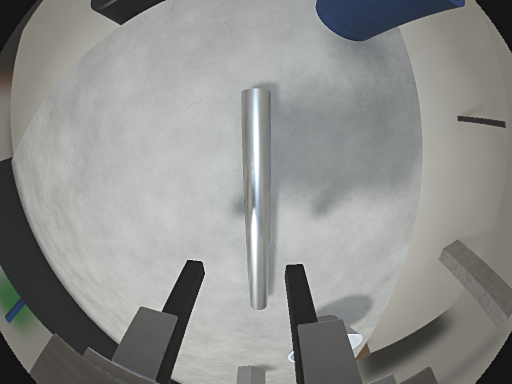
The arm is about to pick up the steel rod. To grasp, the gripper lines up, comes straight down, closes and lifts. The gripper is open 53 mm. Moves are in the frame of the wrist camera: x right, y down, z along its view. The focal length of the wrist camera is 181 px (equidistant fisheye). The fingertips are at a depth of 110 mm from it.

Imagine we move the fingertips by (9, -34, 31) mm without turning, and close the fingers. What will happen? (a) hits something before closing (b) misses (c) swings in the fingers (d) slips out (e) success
e
